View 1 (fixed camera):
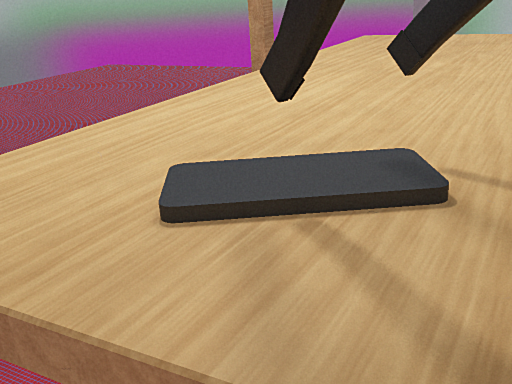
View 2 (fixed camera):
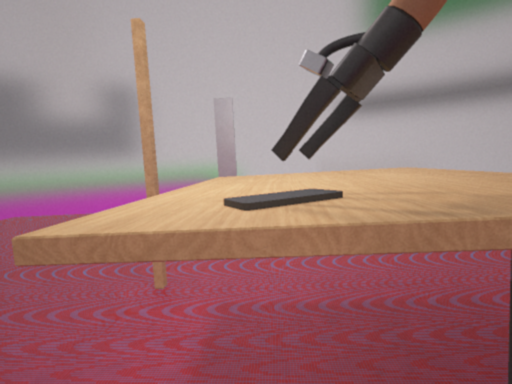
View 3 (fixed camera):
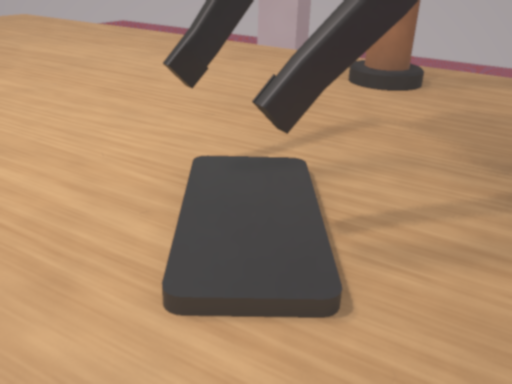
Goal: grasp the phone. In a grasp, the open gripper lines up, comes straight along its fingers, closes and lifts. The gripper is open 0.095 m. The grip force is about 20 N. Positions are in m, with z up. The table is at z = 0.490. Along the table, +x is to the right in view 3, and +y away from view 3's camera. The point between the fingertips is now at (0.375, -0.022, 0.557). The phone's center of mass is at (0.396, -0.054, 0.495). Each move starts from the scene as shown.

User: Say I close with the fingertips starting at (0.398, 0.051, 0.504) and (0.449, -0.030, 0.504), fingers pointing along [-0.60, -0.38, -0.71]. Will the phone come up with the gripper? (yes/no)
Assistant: no

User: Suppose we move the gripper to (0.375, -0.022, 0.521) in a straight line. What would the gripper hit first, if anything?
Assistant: Nothing

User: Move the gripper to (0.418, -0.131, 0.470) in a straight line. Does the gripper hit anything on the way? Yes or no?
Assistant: Yes
